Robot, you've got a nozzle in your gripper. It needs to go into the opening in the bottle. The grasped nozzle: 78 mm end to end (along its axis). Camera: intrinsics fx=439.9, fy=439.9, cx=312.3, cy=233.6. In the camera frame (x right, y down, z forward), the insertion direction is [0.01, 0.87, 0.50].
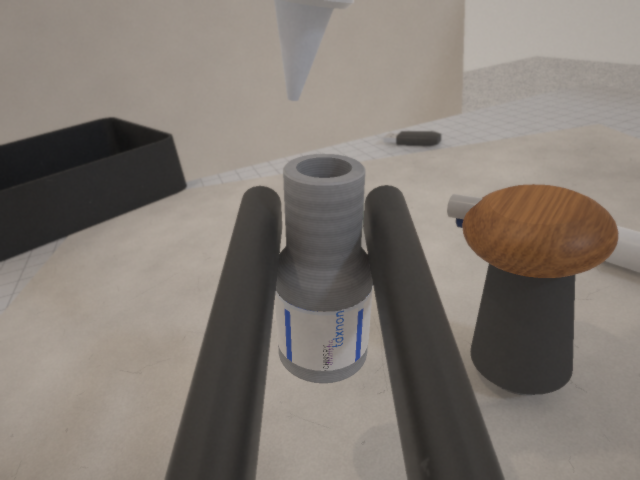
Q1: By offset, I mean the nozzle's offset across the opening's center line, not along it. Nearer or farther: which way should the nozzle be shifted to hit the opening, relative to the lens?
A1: Nearer
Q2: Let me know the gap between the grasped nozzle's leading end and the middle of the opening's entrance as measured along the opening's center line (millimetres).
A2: 11.6 mm
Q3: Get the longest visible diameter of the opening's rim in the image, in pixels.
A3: 56 px
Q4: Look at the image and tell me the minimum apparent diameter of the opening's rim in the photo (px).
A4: 21 px
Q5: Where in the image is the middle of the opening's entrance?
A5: [324, 167]
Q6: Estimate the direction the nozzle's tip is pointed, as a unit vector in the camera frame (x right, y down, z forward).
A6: [-0.14, 0.85, 0.51]
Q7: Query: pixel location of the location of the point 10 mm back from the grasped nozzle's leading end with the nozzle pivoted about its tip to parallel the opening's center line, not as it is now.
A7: [291, 40]
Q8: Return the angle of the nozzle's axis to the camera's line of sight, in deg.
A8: 75.7°
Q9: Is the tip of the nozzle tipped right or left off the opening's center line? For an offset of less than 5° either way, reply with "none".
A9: Left
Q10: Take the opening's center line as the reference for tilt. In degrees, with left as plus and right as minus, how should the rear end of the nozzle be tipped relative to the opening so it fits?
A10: +8.3°
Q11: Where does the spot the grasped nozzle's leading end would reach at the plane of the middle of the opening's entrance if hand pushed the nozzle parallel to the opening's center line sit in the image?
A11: [294, 159]
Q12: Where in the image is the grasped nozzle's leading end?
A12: [293, 99]
